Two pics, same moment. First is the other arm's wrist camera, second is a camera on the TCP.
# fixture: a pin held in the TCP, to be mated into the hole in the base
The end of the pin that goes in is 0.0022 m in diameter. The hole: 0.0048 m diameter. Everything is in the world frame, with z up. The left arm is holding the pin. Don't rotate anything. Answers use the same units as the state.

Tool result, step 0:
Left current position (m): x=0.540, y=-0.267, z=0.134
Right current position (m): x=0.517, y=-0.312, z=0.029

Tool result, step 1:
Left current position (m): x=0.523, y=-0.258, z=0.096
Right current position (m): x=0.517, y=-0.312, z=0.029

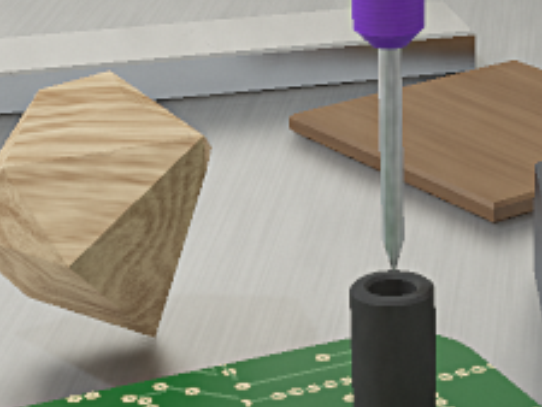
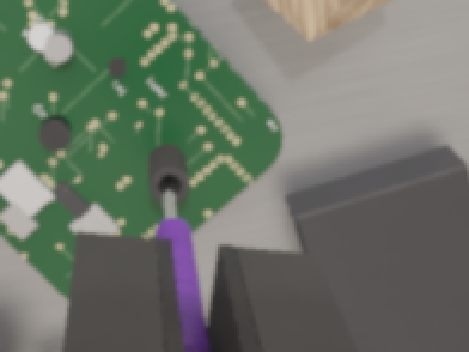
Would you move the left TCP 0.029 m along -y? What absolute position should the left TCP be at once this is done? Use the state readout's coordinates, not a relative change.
x=0.523, y=-0.287, z=0.096
